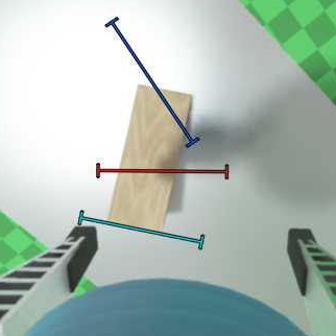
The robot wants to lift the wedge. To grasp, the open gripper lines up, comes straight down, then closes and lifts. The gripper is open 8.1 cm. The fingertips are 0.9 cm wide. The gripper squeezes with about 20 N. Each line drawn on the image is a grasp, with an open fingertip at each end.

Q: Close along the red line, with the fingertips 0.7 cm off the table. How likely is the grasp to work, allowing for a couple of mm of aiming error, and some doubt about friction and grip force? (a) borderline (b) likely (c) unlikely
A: b
